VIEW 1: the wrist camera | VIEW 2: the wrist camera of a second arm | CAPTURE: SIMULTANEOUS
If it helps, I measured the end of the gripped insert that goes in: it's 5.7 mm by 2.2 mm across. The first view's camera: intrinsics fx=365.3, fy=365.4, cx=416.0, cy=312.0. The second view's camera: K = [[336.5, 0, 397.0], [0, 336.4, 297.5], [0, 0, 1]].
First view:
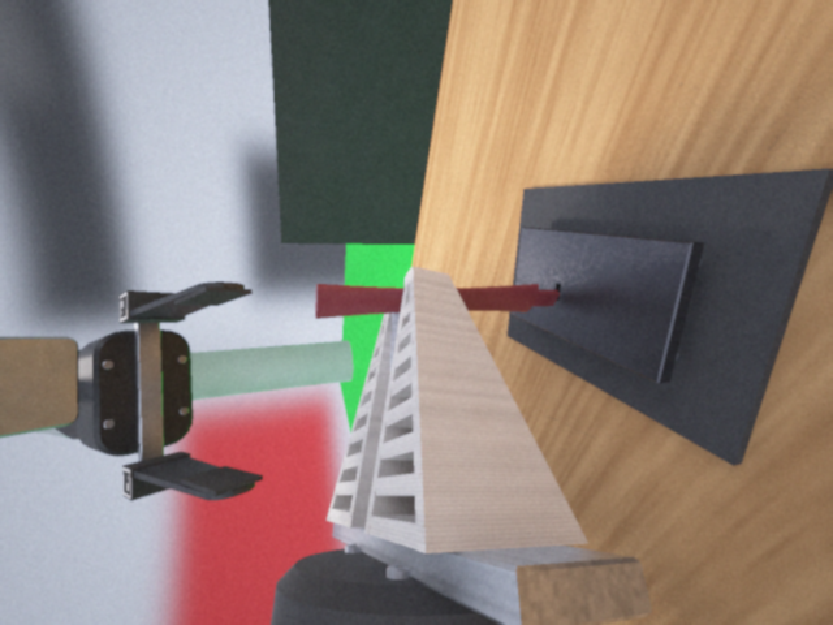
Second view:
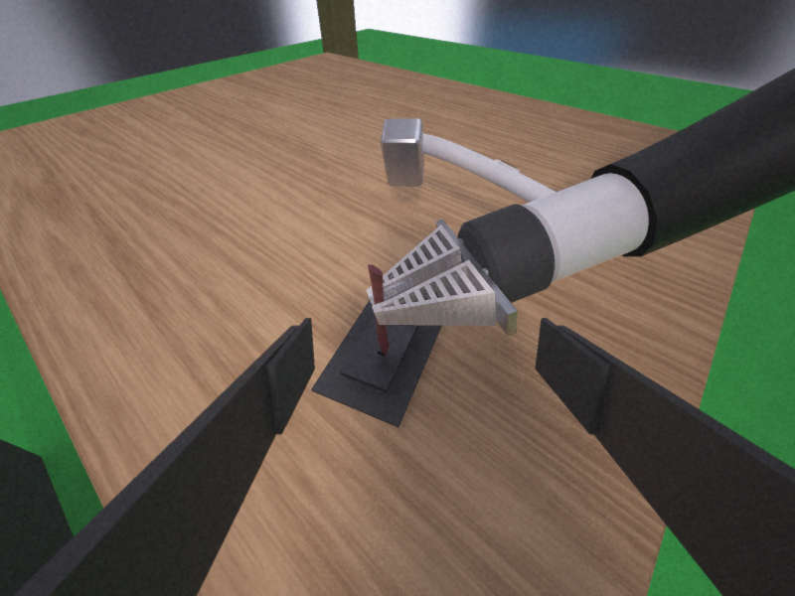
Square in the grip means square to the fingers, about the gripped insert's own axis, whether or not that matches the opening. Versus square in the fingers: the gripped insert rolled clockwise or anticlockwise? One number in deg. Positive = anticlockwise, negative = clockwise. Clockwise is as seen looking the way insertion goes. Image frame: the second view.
26

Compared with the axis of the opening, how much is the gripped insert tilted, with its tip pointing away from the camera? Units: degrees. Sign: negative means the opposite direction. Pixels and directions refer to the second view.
-1

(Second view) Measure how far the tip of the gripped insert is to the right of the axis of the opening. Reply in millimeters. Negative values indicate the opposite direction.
2

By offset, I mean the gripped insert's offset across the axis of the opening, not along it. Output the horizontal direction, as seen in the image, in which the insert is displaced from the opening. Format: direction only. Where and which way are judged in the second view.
right

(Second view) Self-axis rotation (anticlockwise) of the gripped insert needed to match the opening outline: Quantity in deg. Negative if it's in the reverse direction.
24

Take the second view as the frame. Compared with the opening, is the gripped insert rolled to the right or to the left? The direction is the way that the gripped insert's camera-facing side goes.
Left

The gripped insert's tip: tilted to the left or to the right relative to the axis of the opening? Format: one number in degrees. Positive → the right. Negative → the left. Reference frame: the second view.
1

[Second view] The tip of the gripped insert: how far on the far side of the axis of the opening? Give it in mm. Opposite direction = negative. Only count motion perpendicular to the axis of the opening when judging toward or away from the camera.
0

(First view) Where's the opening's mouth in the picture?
[557, 291]

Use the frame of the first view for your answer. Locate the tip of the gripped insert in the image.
[555, 298]

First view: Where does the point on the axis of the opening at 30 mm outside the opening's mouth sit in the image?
[484, 294]

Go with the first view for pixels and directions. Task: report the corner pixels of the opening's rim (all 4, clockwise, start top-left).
[556, 282], [561, 284], [558, 300], [553, 299]

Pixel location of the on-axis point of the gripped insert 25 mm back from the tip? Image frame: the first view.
[494, 298]

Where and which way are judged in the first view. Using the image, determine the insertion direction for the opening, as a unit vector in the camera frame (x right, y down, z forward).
[0.94, -0.05, 0.34]

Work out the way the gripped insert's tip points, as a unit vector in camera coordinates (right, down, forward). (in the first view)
[0.94, -0.03, 0.35]

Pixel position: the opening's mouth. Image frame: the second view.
[381, 353]

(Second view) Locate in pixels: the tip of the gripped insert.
[384, 351]

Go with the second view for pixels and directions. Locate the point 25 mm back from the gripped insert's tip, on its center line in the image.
[381, 331]

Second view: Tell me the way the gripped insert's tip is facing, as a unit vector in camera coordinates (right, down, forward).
[0.03, 0.69, 0.73]

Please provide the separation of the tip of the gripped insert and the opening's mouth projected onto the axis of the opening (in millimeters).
2

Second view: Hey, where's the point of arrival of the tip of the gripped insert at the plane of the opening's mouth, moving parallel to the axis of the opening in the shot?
[384, 353]

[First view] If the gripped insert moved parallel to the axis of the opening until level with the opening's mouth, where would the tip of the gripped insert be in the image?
[559, 297]

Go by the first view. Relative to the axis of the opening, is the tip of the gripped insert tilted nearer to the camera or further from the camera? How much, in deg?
0°

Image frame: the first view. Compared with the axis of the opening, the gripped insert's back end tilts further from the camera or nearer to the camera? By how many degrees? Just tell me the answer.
0°

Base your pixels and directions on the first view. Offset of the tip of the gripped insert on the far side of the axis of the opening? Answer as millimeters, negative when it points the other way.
-1

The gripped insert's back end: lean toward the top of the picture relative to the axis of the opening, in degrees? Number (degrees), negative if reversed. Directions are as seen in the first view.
2

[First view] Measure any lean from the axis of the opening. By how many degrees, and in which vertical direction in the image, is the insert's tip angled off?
2° down
